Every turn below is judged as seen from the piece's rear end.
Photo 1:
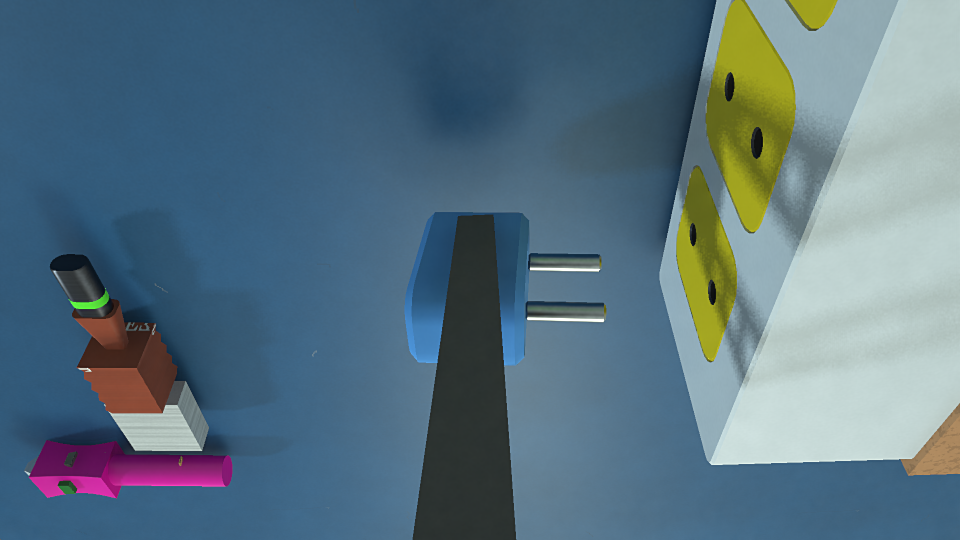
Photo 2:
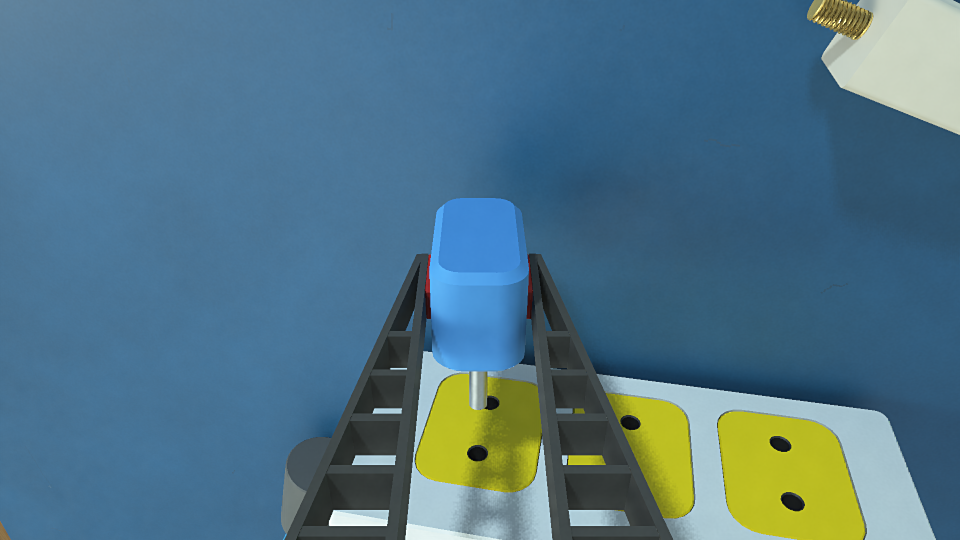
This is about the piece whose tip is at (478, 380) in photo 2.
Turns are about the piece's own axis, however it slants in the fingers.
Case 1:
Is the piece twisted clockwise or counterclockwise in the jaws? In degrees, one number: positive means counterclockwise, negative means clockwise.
0.0
